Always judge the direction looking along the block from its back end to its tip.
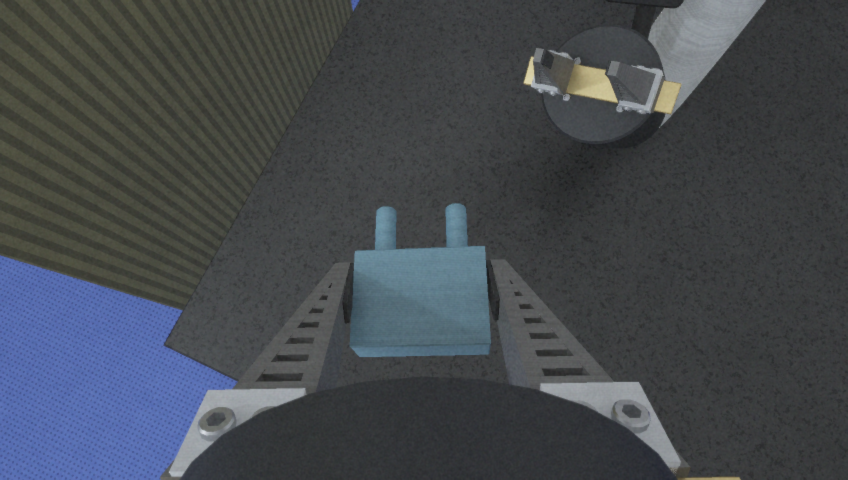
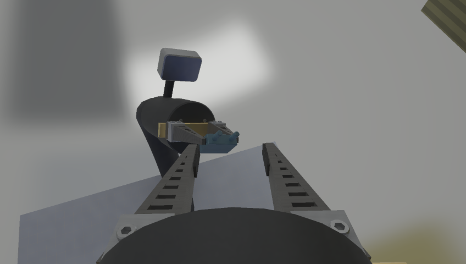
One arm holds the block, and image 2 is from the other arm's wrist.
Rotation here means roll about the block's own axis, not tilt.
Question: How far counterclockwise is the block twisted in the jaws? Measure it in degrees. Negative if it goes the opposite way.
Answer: 5

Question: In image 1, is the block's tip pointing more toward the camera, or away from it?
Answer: away

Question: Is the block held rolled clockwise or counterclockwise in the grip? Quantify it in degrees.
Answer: counterclockwise, 5°
